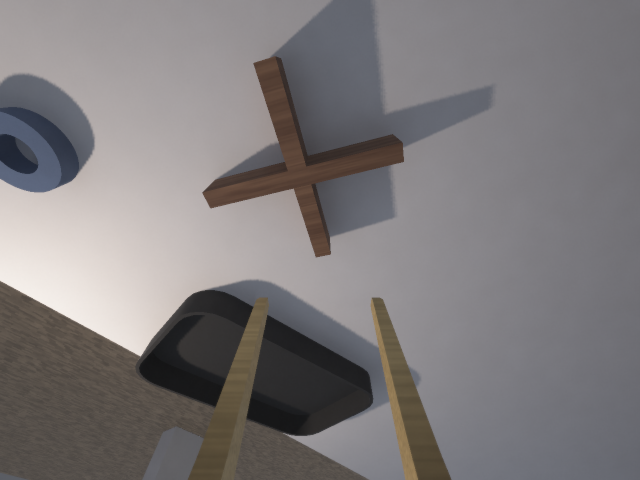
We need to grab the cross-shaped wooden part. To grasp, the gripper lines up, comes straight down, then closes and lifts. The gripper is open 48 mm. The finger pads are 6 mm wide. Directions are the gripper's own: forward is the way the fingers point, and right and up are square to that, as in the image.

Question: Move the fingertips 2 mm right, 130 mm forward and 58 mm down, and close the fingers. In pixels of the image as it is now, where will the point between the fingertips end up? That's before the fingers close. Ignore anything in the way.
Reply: (321, 247)

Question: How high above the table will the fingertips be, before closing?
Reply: 17 mm

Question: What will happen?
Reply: It's held firmly, and lifts cleanly.
